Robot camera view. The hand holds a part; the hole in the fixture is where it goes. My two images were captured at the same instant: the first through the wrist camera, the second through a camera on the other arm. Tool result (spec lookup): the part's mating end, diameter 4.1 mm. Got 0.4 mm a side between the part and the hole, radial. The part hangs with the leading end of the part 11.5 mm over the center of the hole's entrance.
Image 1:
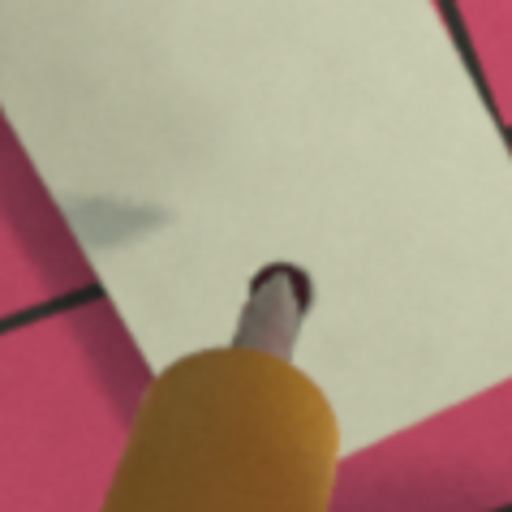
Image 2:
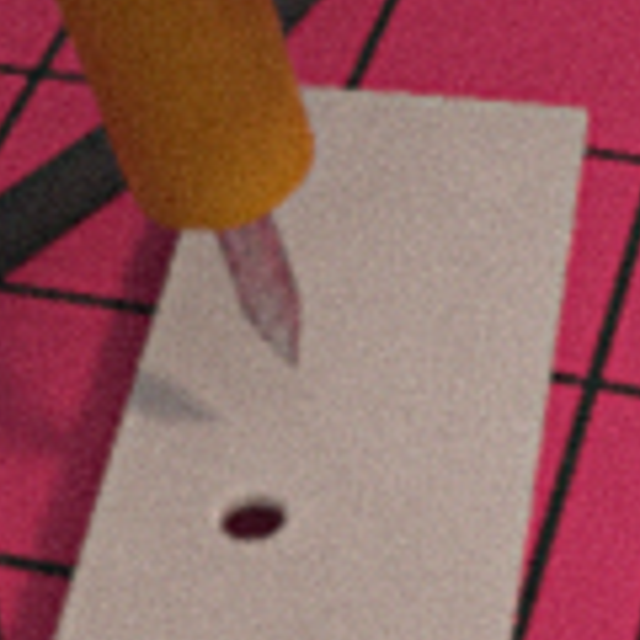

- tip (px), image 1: (282, 276)
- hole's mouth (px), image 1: (280, 293)
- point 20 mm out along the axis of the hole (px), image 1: (266, 389)
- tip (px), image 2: (293, 364)
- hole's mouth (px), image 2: (251, 514)
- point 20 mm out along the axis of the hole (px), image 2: (234, 310)
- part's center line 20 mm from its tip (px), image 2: (222, 165)
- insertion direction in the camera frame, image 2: [0.01, 0.62, 0.78]
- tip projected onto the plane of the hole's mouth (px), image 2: (300, 477)
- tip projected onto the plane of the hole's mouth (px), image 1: (288, 229)
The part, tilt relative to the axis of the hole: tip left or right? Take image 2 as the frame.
right
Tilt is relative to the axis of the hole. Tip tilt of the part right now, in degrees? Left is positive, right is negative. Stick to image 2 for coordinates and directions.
-11°
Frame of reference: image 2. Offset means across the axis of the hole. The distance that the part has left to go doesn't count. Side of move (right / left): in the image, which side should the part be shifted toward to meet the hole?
Left
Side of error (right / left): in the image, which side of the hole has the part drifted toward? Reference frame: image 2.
Right
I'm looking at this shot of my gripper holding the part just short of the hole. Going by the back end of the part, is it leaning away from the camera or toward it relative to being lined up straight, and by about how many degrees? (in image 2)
Toward the camera, 5°
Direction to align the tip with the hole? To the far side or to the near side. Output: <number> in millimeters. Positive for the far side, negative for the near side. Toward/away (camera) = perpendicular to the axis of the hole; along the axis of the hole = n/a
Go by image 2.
-3.3
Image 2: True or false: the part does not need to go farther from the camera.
True
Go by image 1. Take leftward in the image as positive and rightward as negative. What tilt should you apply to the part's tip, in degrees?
4°
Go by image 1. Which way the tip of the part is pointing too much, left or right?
It points too much to the right.
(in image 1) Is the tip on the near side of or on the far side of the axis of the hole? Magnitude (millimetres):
5.0 mm to the near side
